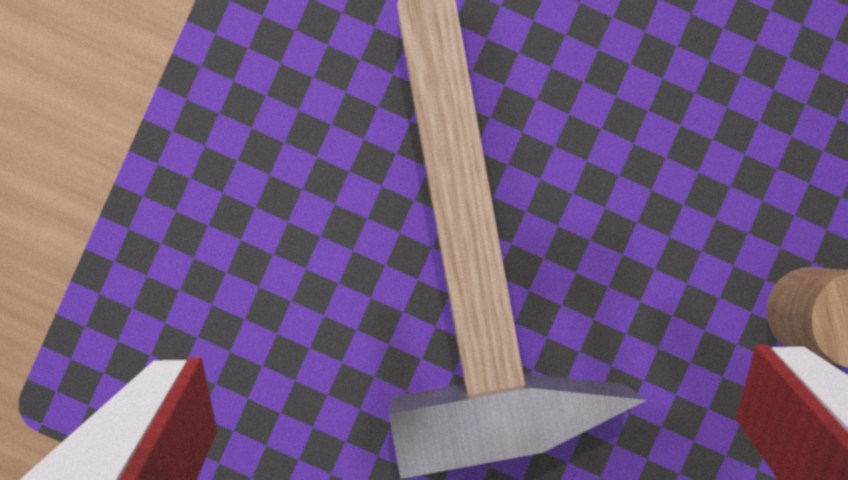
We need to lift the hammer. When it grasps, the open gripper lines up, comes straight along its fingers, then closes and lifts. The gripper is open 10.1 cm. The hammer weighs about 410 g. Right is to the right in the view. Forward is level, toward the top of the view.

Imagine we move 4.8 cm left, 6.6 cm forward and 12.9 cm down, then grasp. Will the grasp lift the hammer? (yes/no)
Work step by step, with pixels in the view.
Open fingertips: (204, 147) and (453, 142)
Their height above the table: 0.9 cm
Way in: a finger hits the hammer at (460, 174).
Answer: no

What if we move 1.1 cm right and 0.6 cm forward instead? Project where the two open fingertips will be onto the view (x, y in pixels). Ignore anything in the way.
(270, 364) and (802, 353)

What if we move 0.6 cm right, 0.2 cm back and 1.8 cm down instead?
(268, 382) and (728, 372)

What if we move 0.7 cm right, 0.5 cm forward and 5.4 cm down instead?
(302, 324) and (662, 316)

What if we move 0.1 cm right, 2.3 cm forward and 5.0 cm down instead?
(280, 260) and (649, 252)

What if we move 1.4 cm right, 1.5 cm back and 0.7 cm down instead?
(290, 457) and (792, 446)
